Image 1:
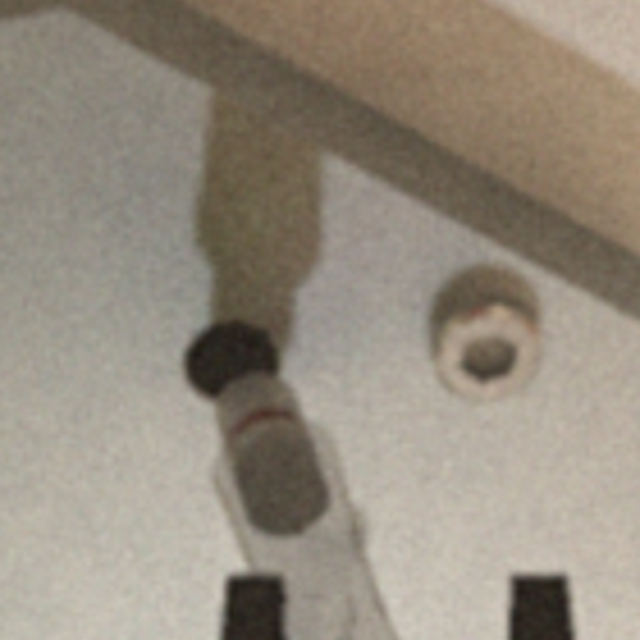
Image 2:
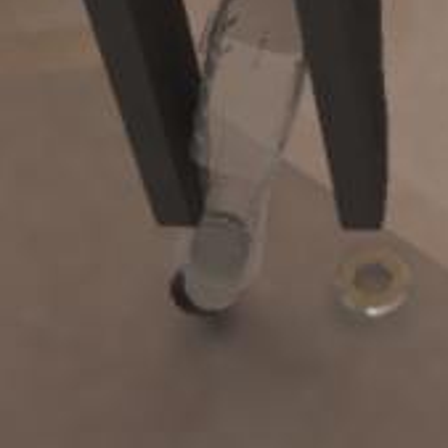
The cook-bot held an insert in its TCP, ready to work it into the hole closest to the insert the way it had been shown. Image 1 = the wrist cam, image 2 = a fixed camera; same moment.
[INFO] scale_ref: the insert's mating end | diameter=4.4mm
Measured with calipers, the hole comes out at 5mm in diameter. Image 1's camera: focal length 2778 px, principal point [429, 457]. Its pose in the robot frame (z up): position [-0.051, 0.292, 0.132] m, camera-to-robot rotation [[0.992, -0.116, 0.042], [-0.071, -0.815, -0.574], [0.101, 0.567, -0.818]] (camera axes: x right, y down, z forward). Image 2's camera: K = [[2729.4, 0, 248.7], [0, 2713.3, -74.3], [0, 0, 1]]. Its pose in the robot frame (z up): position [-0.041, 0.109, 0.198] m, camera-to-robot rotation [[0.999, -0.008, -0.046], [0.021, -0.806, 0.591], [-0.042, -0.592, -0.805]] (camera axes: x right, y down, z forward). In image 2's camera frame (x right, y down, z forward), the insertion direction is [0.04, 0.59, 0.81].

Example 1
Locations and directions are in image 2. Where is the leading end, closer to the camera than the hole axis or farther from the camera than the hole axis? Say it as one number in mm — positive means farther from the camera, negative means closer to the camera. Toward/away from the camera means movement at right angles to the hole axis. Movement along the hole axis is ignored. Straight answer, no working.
-1
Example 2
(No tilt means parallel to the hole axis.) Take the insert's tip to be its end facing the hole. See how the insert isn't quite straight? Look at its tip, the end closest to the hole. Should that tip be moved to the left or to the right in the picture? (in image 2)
Right
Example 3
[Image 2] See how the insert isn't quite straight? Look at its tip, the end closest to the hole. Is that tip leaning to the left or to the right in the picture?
Left
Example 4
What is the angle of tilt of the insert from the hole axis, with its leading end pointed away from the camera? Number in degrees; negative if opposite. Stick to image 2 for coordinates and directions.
+4
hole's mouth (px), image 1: [232, 363]
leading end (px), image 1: [253, 403]
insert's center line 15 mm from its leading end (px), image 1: [314, 582]
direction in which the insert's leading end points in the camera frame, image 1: [-0.24, -0.59, 0.77]
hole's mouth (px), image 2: [202, 286]
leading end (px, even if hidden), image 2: [212, 287]
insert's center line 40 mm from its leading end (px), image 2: [265, 26]
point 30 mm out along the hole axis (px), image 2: [179, 79]
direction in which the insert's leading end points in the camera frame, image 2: [-0.10, 0.54, 0.84]
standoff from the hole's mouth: 2 mm
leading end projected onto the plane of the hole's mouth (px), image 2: [213, 300]
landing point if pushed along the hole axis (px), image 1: [251, 381]
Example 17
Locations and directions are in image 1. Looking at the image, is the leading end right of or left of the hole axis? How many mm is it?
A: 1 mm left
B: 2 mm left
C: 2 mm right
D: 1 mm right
D
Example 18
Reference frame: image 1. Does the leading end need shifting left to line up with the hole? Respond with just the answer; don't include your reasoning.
yes
